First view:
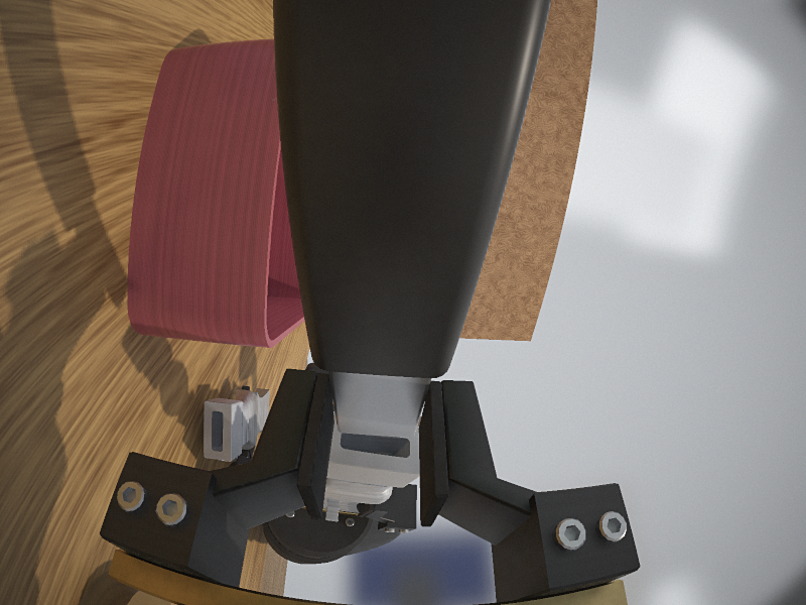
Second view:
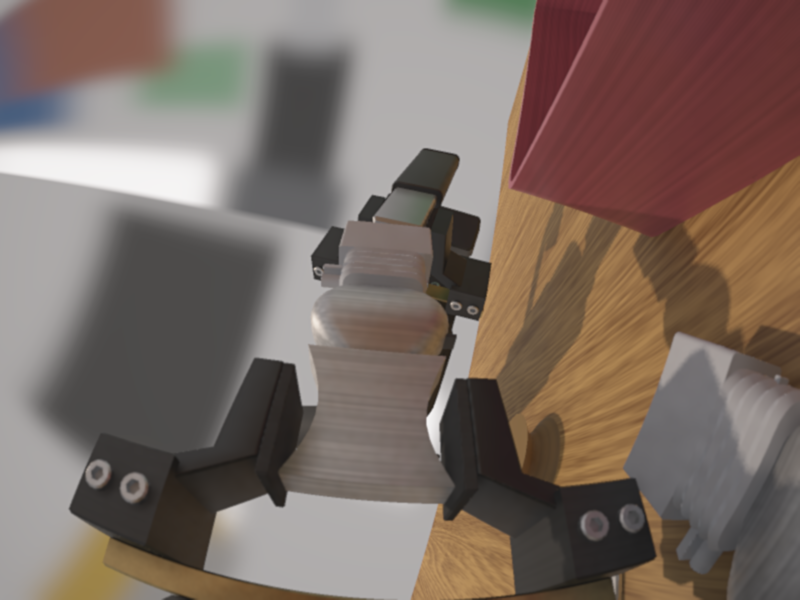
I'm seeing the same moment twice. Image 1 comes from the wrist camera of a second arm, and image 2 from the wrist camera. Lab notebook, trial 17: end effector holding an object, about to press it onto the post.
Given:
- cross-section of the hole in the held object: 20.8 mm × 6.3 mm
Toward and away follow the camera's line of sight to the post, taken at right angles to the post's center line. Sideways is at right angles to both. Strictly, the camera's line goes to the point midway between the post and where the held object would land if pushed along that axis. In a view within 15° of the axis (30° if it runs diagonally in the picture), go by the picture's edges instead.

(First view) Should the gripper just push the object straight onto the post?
Not yet. Tilt the object's back end 14° right, pivoting on its leading end. Then guide it straight on.
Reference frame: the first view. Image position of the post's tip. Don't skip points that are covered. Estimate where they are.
(376, 427)
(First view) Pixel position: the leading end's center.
(376, 443)
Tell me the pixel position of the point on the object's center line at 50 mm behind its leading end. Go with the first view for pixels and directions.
(343, 482)
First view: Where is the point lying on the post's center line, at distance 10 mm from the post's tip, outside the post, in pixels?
(375, 441)
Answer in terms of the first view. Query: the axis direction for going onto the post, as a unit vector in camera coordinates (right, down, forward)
[0.08, -0.67, -0.74]
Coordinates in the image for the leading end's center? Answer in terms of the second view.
(386, 242)
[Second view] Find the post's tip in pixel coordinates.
(395, 228)
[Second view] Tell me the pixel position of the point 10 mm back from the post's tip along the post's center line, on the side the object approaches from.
(388, 239)
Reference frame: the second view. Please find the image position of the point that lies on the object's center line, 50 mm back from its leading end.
(377, 341)
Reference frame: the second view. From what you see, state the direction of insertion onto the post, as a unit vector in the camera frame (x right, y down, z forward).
[0.26, -0.60, 0.76]
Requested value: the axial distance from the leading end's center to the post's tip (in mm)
11 mm
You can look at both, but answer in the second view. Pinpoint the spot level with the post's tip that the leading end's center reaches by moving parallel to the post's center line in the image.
(395, 228)
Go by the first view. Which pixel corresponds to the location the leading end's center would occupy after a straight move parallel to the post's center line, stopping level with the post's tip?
(377, 428)
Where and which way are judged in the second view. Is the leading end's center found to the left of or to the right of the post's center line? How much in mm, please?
0 mm
